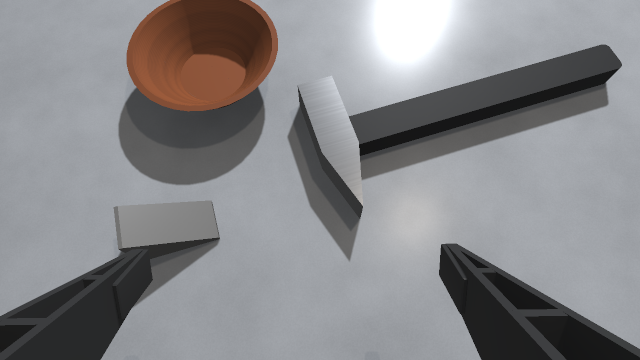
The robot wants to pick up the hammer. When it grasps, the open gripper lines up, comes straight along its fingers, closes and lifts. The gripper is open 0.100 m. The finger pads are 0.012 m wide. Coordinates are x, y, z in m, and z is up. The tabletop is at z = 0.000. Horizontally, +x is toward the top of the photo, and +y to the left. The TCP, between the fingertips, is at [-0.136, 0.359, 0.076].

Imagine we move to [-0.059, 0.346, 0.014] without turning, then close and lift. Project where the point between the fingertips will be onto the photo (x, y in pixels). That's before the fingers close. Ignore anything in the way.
[329, 148]

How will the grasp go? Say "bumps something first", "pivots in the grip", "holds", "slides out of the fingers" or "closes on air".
holds
